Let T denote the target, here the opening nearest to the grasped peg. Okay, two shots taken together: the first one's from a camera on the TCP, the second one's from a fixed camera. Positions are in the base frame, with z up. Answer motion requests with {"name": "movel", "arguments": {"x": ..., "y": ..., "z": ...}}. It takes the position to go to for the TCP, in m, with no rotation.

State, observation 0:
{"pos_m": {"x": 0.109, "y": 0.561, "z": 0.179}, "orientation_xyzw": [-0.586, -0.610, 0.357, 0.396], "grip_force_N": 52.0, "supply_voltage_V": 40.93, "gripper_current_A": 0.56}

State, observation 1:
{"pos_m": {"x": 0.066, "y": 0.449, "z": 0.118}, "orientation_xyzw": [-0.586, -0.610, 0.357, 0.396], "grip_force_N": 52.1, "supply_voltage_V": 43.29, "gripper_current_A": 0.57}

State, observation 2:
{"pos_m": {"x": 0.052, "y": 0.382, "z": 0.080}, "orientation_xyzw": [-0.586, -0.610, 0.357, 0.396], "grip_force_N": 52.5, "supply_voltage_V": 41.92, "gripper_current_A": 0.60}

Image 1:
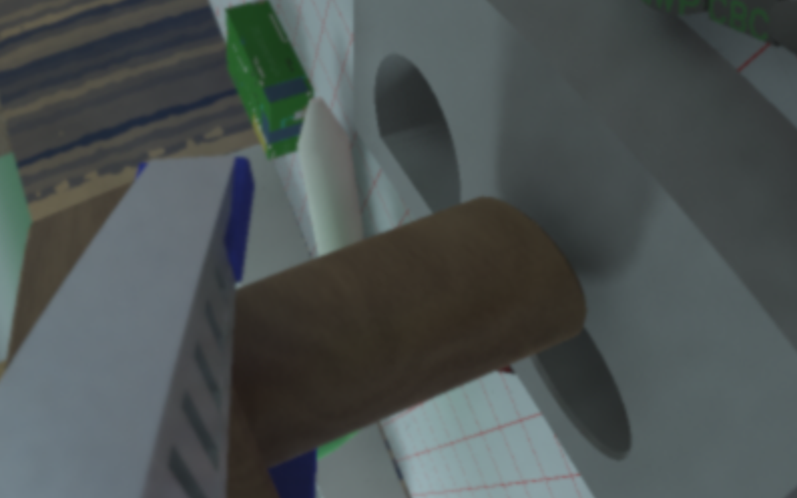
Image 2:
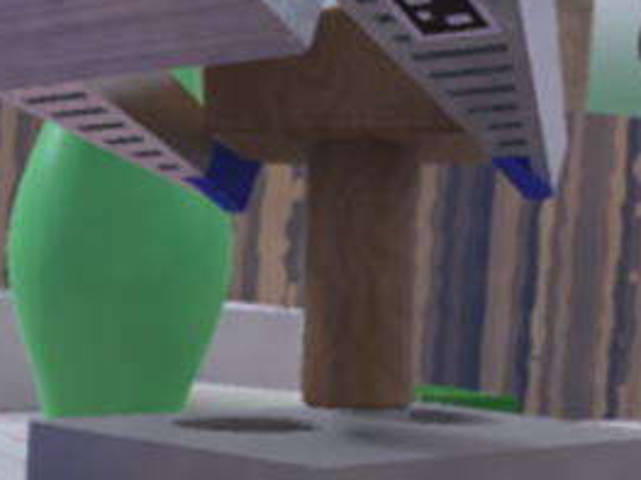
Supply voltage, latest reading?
41.92 V

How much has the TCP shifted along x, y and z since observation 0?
{"x": -0.057, "y": -0.179, "z": -0.099}

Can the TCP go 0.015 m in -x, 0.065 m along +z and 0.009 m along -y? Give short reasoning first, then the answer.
Now at {"x": 0.052, "y": 0.382, "z": 0.080}
Move by {"x": -0.015, "y": -0.009, "z": 0.065}
x: 0.052 - 0.015 = 0.037
y: 0.382 - 0.009 = 0.373
z: 0.080 + 0.065 = 0.145
Final answer: {"name": "movel", "arguments": {"x": 0.037, "y": 0.373, "z": 0.145}}
